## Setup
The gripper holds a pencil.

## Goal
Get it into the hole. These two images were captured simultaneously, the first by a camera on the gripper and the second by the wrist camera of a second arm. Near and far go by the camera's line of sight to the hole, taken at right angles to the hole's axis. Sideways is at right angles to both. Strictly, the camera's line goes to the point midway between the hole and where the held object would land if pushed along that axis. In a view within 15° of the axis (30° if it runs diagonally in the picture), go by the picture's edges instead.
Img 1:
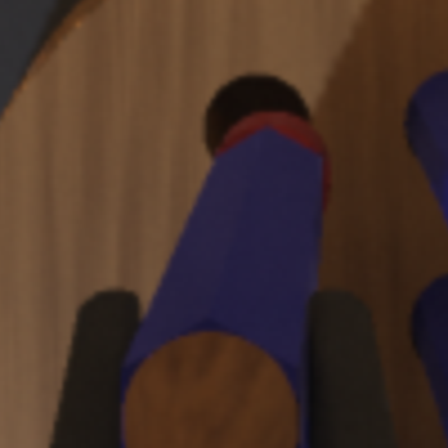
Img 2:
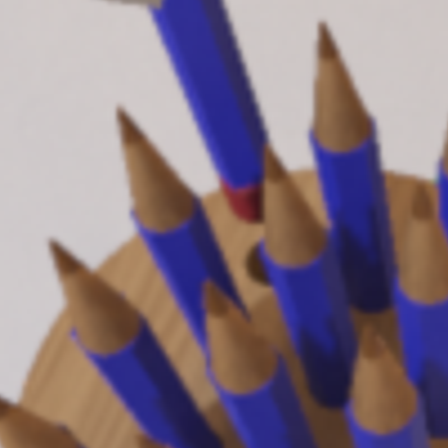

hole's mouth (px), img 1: (257, 128)
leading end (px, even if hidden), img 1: (273, 168)
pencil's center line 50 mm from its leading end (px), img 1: (246, 279)
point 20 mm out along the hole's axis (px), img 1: (261, 167)
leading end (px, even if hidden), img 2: (259, 202)
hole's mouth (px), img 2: (273, 261)
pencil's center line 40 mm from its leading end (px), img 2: (202, 47)
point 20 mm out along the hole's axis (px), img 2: (255, 208)
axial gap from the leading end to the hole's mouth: 22.3 mm
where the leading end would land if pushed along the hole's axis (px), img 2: (279, 261)
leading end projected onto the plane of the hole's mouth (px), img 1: (268, 125)
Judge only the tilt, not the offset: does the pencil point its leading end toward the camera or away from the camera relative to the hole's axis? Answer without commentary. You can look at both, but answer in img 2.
toward
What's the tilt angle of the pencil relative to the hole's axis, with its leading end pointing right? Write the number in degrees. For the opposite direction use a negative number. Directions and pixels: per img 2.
1.1
